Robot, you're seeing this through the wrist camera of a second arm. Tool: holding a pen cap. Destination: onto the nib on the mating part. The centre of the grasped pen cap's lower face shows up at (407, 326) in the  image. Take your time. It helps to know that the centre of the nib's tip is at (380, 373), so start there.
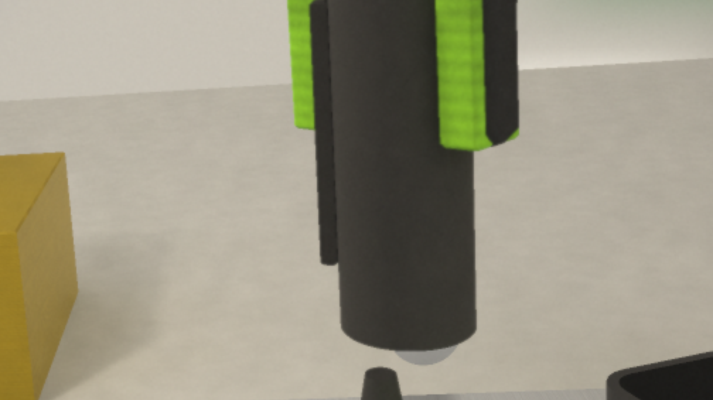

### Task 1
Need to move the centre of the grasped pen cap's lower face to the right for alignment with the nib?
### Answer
no
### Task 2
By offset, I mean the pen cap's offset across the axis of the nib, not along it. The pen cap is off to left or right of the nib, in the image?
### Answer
Right
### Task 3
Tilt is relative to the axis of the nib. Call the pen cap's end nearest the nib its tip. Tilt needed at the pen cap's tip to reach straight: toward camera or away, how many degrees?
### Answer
Away, 2°
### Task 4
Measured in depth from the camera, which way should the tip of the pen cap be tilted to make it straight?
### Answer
Away from the camera
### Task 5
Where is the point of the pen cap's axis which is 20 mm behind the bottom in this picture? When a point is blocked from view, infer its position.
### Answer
(403, 195)
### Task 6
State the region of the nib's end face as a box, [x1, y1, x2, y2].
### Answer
[364, 367, 396, 380]
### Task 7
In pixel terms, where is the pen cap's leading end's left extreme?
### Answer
(340, 326)
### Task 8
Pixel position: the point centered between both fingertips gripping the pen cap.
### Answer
(400, 132)
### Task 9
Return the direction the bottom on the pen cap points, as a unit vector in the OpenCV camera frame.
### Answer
[0.07, 0.98, 0.18]
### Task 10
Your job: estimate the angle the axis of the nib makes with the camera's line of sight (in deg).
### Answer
64
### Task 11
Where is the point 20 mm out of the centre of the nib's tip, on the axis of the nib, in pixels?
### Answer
(376, 247)
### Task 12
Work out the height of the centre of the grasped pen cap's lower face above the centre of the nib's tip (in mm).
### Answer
7
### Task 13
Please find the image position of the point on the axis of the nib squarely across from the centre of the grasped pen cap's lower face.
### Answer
(379, 327)
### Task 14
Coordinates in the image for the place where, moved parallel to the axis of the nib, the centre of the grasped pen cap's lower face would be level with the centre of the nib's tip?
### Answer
(409, 373)
